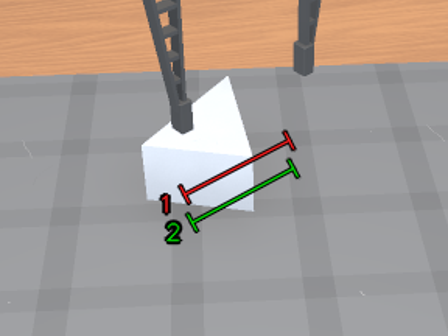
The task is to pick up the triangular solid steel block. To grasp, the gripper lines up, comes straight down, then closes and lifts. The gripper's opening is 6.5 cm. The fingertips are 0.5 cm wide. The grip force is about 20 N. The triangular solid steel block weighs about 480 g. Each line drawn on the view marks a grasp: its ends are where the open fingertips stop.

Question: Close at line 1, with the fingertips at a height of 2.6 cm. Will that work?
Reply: No.
